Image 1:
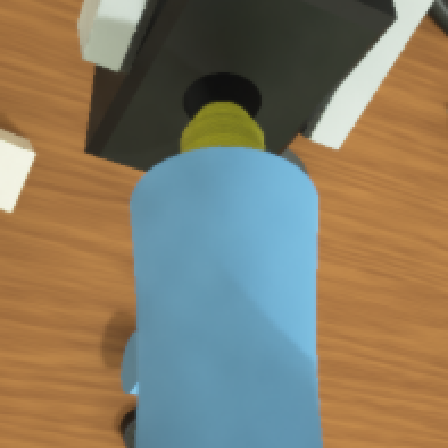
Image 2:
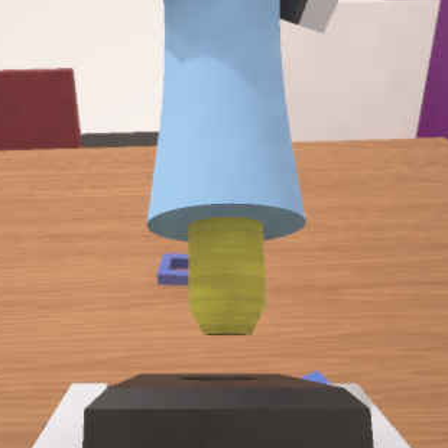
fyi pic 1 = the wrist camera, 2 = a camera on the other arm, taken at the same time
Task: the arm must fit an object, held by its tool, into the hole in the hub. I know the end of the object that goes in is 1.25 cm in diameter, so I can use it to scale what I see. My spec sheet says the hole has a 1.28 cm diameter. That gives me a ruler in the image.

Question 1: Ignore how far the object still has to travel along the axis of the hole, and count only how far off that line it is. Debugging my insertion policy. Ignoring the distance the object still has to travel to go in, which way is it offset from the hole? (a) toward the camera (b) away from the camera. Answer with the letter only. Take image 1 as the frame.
a

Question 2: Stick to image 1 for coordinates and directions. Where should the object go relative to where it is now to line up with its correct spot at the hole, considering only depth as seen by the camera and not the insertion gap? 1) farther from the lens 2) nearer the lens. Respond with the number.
1

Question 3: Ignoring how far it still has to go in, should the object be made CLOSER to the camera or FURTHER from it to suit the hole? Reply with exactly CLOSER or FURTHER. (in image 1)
FURTHER
